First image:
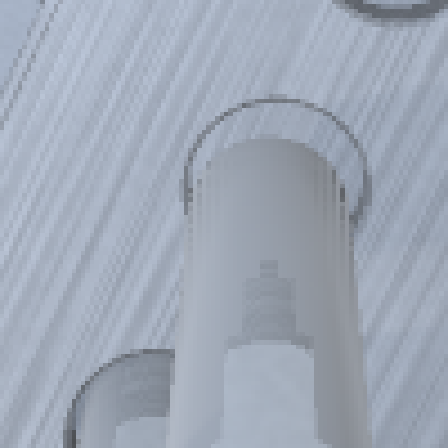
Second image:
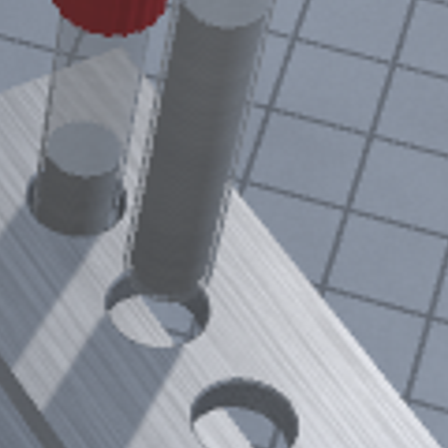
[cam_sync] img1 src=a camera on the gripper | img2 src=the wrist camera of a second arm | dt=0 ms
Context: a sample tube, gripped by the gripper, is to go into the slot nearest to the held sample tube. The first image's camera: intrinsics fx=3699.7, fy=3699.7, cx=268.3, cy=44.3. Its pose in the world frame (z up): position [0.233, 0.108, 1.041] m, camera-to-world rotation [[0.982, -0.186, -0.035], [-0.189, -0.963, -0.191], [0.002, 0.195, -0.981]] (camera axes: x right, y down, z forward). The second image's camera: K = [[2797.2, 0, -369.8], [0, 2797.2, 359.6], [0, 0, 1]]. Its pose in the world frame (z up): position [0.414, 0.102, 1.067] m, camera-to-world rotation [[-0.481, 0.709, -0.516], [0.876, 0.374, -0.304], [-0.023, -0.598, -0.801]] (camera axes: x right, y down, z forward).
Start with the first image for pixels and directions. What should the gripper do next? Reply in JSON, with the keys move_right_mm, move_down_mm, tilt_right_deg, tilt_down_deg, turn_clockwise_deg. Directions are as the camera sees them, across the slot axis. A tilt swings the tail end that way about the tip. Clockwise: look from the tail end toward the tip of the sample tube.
{"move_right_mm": 0.5, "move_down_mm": 0.0, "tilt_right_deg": 0, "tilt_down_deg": 0, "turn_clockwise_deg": 0}
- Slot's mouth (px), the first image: (277, 190)
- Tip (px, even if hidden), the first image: (268, 212)
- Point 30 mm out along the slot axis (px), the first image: (279, 323)
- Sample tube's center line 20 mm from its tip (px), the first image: (268, 301)
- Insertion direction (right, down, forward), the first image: [0.00, -0.19, 0.98]
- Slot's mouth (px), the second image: (157, 306)
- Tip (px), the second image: (166, 271)
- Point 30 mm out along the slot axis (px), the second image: (195, 124)
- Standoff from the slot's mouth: 5.5 mm
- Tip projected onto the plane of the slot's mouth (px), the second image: (160, 303)
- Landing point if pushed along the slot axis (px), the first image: (268, 190)
